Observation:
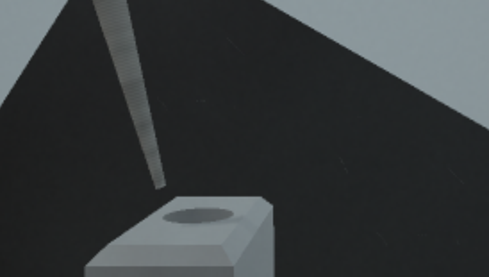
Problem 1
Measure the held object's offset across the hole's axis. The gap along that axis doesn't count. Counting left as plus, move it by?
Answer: -5.5 mm
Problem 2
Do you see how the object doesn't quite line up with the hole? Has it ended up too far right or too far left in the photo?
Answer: It's ended up too far left.
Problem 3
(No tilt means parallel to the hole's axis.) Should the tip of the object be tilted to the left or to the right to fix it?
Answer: The tip should be tilted to the left.
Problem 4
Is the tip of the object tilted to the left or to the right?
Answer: The tip is tilted to the right.
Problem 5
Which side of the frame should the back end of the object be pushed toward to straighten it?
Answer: Right
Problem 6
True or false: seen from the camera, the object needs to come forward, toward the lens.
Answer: False
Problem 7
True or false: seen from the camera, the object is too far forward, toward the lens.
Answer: True
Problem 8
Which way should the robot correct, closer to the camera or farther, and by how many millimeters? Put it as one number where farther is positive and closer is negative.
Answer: +6.8 mm
